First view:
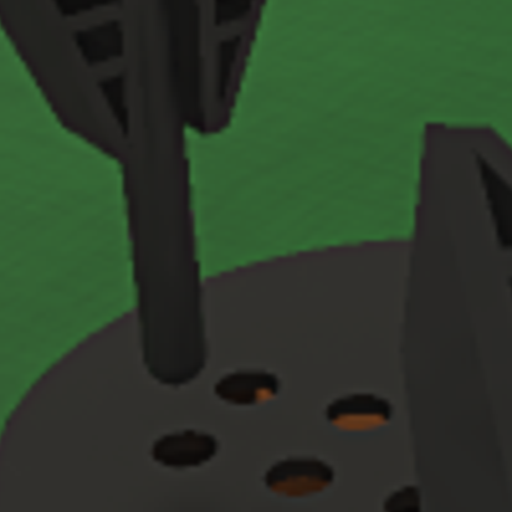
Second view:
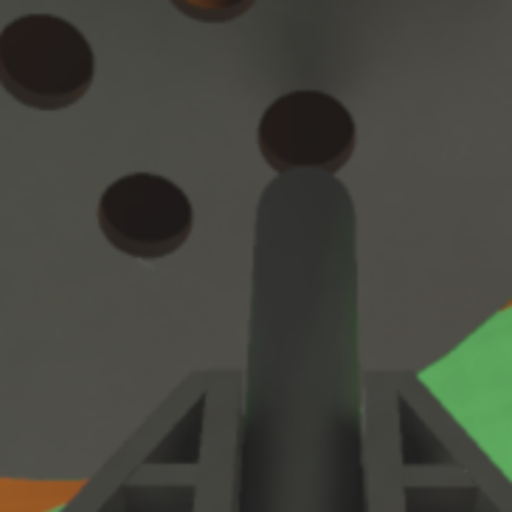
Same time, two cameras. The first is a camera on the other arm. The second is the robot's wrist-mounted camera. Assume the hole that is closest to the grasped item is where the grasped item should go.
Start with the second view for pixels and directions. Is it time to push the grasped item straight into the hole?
Yes. It's lined up and straight, so slide it straight in.
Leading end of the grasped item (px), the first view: [177, 380]
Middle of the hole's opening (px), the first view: [184, 449]
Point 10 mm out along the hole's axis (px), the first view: [177, 374]
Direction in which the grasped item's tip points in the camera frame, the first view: [0.12, 0.86, 0.49]
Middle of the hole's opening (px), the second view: [306, 136]
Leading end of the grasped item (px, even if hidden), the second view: [305, 193]
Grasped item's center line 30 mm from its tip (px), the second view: [302, 431]
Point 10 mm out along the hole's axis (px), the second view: [305, 198]
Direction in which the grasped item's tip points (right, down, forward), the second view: [0.02, -0.64, 0.76]
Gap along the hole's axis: 9 mm
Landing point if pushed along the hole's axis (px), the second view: [306, 136]
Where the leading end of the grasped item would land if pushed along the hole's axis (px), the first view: [184, 449]
